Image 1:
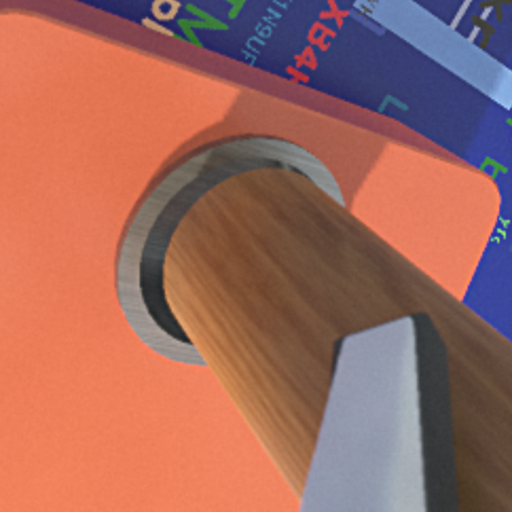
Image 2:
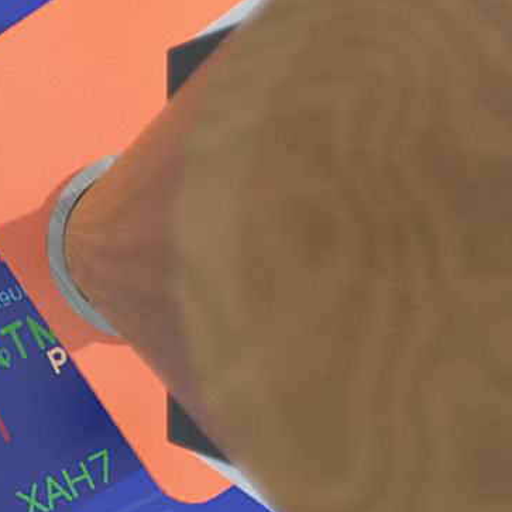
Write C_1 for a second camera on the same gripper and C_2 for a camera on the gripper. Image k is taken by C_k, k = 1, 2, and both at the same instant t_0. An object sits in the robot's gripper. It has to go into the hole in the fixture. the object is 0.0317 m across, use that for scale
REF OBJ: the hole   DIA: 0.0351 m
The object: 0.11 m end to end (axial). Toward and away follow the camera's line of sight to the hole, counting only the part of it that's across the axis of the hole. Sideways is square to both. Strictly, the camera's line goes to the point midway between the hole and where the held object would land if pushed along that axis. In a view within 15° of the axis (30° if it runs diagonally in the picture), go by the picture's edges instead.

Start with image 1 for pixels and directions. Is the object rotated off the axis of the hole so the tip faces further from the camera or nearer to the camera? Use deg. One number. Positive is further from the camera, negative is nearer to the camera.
0.1
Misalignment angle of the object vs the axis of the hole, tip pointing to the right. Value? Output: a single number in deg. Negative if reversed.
-0.3
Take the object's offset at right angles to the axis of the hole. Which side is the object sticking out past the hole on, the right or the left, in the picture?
right
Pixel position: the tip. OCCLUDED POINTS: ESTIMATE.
(250, 250)
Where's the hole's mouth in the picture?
(240, 253)
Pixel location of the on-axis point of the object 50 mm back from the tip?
(398, 412)
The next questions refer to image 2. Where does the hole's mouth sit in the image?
(141, 244)
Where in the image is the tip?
(136, 244)
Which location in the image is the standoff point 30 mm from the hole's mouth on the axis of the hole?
(172, 244)
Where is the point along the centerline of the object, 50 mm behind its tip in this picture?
(195, 245)
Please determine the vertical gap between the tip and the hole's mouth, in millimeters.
1.3 mm
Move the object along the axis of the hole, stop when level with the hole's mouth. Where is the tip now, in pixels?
(135, 244)
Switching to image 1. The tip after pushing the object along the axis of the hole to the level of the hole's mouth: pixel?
(247, 247)
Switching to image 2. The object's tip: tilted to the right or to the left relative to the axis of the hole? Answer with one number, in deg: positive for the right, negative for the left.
0.3
